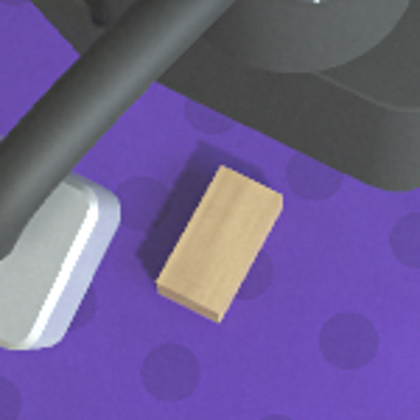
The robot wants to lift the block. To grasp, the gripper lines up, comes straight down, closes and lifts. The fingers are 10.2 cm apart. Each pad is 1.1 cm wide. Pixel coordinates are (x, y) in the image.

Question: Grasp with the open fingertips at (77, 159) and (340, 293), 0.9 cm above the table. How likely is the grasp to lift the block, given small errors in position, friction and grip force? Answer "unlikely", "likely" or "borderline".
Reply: likely
